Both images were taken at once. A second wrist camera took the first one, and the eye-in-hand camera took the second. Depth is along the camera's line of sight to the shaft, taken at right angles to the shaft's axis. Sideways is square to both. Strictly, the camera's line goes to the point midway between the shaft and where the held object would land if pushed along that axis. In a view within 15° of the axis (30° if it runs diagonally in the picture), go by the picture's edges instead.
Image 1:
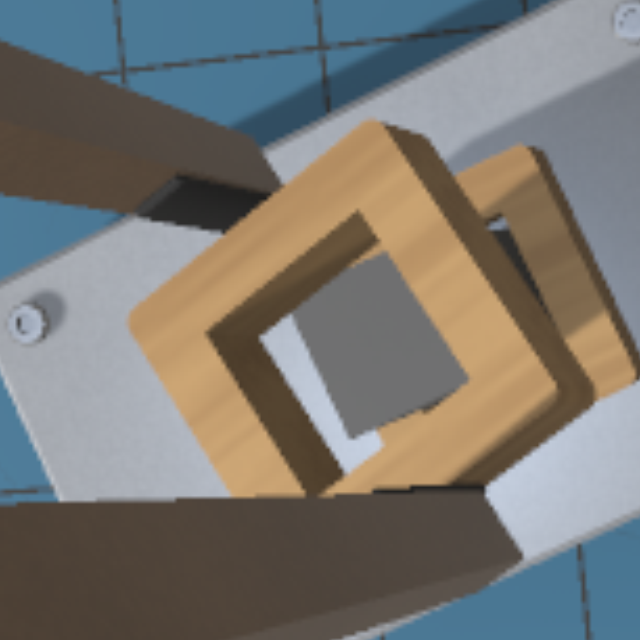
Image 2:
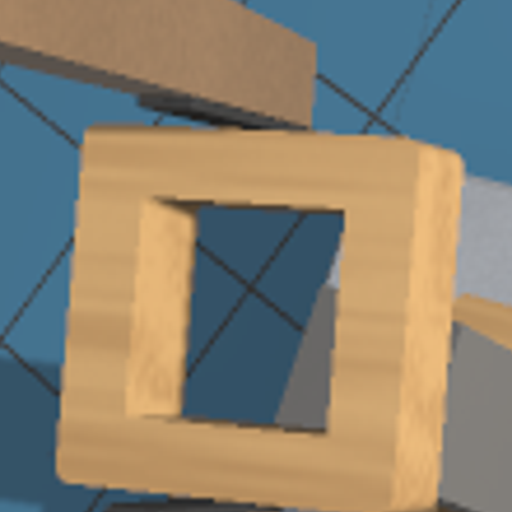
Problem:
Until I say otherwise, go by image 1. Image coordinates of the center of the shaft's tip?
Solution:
(384, 337)
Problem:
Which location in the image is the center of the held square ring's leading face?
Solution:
(384, 359)
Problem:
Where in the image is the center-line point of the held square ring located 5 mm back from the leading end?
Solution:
(357, 357)
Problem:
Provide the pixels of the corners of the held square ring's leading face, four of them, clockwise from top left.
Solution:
(179, 323), (422, 127), (604, 398), (346, 591)
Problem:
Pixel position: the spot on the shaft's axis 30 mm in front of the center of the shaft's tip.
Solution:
(285, 361)
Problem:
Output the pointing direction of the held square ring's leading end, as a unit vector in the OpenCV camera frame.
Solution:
[0.35, 0.06, 0.93]
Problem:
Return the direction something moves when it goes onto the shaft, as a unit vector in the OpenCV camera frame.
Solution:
[0.17, -0.04, 0.98]
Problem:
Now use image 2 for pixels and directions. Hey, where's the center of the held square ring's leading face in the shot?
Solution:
(286, 318)
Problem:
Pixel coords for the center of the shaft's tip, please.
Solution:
(364, 382)
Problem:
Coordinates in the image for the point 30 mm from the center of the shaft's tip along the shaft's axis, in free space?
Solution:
(158, 287)
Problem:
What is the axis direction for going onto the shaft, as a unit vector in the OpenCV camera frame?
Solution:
[0.42, 0.25, 0.87]
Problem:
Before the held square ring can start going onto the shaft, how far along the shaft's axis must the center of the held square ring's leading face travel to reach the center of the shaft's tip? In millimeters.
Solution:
10.8 mm
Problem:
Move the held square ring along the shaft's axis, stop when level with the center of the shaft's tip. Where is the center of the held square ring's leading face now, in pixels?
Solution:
(353, 350)
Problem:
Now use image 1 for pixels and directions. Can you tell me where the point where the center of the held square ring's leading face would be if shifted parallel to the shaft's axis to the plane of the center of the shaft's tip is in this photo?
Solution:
(414, 350)
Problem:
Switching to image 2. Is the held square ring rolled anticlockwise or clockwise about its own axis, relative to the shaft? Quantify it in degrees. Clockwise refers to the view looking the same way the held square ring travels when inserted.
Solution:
anticlockwise, 10.9°
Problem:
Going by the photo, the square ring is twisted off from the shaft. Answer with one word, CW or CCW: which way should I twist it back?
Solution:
CW
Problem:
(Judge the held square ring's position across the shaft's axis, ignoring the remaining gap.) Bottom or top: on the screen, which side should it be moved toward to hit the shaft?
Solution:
bottom
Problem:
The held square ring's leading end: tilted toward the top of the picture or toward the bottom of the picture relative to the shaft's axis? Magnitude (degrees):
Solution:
up, 8.5°
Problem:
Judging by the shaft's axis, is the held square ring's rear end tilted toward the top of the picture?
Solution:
no
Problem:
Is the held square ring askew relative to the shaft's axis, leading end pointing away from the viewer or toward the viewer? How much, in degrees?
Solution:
away, 8.6°
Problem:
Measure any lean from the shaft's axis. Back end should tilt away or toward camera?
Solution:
away
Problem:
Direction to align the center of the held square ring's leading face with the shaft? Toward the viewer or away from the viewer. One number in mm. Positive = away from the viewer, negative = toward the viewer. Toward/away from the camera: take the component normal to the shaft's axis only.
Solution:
-2.0
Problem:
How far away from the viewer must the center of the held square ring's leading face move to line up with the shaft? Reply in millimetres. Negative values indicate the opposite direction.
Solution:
-2.0
